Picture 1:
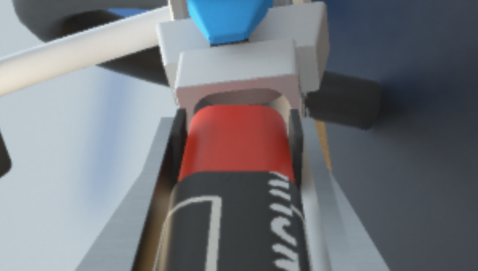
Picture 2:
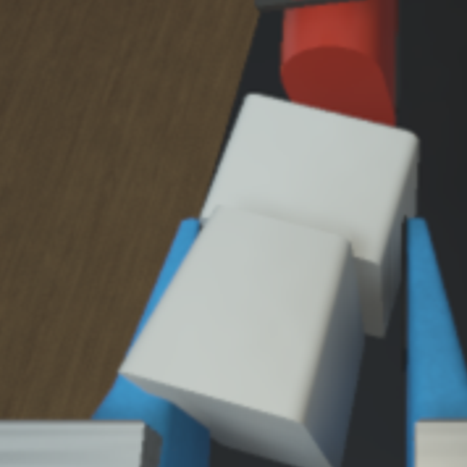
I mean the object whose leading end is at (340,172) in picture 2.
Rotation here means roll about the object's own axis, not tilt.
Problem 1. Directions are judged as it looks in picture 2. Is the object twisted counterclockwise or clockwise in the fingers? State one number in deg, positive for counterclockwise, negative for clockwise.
0
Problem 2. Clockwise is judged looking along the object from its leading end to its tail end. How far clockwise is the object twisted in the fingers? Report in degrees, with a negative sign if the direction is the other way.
0
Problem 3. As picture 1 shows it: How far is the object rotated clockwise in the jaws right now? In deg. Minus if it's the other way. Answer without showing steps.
0
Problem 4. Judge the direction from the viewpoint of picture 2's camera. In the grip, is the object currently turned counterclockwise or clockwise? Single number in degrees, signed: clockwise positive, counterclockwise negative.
0
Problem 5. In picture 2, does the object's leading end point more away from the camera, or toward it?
Away
